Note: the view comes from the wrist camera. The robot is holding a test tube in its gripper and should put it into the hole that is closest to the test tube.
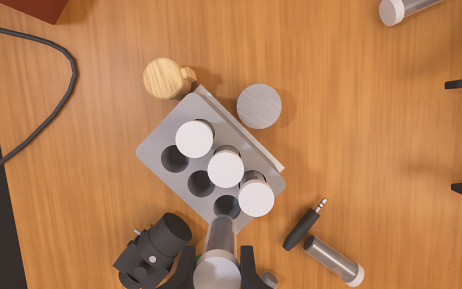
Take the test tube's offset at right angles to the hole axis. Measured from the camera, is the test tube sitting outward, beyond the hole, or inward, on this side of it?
Outward
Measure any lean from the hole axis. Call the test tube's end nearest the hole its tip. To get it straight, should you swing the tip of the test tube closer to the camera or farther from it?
closer
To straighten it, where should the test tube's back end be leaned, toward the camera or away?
It should be leaned away from the camera.
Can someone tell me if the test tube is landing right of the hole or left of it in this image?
It's landing left of it.
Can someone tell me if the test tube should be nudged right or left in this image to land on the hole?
It should be nudged right.
